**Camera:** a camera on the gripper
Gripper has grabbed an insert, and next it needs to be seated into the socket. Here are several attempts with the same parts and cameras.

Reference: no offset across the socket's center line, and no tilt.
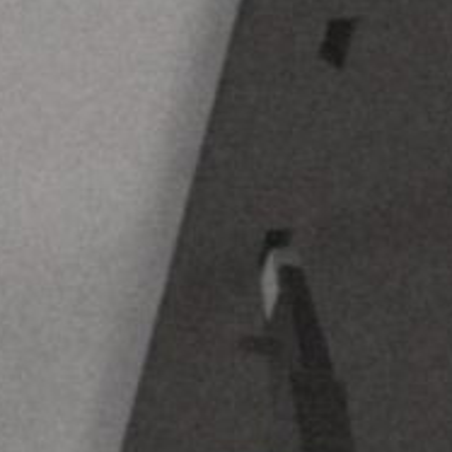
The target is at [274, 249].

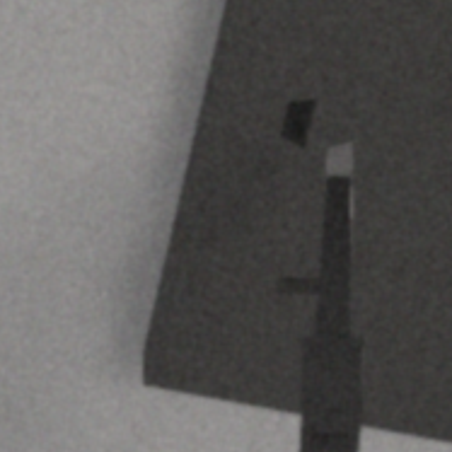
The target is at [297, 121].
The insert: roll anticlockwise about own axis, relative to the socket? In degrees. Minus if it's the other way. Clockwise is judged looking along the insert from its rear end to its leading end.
16
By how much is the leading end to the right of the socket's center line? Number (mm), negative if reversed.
3
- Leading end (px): [340, 162]
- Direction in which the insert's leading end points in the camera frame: [0.10, -0.69, 0.72]

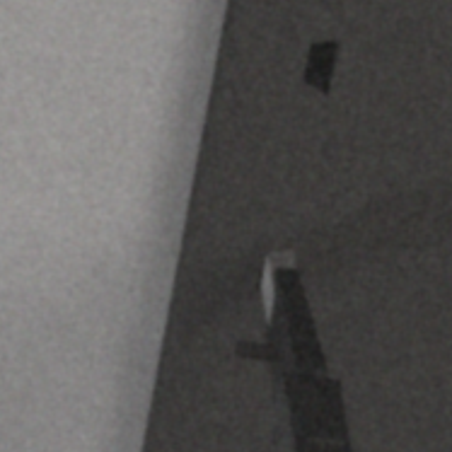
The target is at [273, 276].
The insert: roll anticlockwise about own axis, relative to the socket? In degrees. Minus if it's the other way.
2
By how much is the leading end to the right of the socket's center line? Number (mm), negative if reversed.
0
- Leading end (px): [276, 270]
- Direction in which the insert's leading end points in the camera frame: [-0.02, -0.49, 0.87]

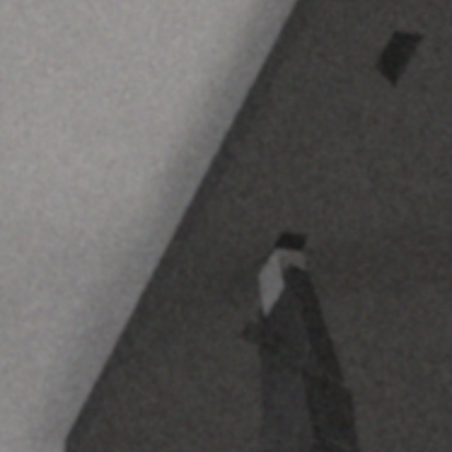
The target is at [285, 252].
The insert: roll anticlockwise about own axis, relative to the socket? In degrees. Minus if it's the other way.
-3
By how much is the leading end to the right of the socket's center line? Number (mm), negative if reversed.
-1
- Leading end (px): [277, 266]
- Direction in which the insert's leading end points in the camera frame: [-0.02, -0.49, 0.87]

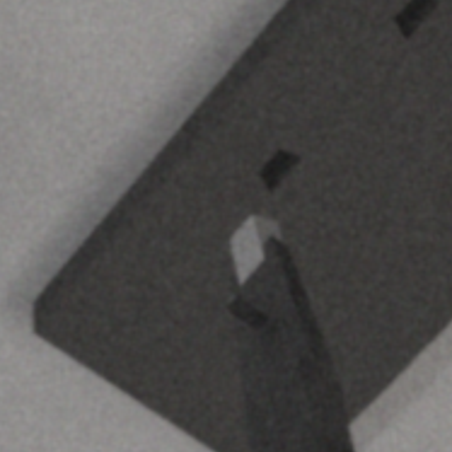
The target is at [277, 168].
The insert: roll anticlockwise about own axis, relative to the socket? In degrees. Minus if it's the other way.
1
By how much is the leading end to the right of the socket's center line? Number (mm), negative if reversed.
-5
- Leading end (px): [250, 232]
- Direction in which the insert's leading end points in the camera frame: [-0.07, -0.56, 0.83]

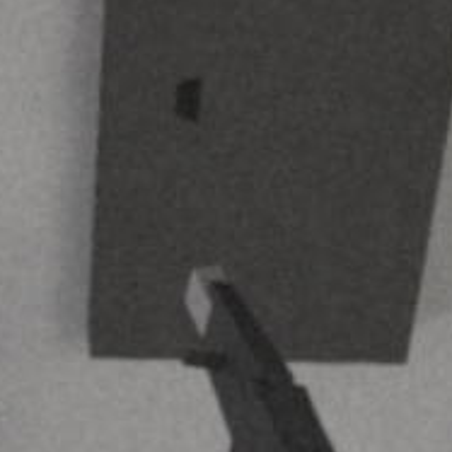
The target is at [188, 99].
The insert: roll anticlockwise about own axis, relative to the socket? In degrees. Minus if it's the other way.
-10
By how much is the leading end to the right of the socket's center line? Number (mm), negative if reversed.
-3
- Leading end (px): [200, 285]
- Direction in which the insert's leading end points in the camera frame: [-0.17, -0.45, 0.88]
